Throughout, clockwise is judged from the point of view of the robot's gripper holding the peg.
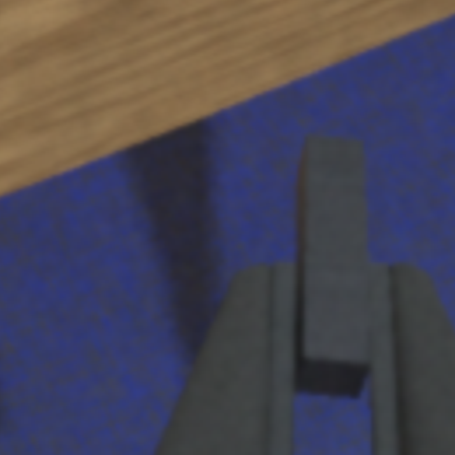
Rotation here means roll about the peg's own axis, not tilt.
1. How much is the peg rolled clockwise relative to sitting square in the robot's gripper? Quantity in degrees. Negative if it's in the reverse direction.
+10
